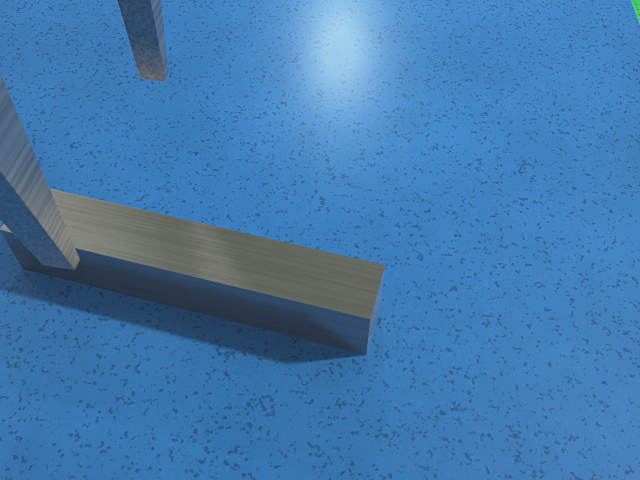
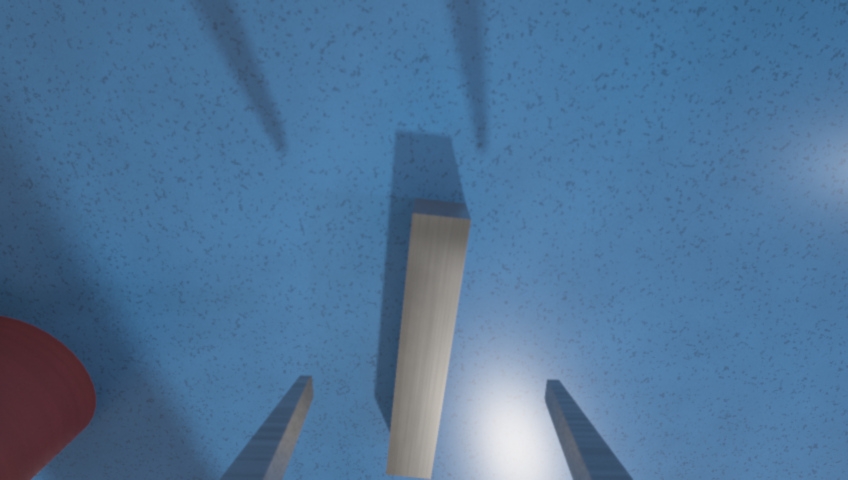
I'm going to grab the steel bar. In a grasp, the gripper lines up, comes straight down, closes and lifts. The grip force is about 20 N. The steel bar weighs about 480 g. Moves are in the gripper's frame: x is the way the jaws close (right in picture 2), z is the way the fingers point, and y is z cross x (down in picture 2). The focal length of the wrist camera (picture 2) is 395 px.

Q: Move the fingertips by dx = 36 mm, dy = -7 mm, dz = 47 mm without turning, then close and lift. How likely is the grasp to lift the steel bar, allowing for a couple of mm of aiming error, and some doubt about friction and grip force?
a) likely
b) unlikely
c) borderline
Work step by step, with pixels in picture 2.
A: Open fingertips: [429, 296] and [604, 298]
Their height above the table: 11 mm
Way in: a finger hits the steel bar at [429, 319].
Answer: b

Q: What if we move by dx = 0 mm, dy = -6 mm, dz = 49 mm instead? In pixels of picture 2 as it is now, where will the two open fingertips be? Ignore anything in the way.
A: [343, 294] and [515, 296]

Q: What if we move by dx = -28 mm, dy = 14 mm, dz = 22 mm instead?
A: [258, 372] and [450, 375]

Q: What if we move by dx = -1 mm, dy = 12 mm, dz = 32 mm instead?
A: [336, 355] and [518, 357]

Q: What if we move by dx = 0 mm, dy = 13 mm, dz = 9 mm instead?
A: [323, 396] and [534, 400]

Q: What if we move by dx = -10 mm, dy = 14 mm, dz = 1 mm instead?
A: [288, 416] and [509, 420]

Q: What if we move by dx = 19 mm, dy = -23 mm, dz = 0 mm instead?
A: [368, 322] and [618, 325]

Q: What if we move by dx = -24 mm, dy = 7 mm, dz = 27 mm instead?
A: [271, 350] and [461, 353]
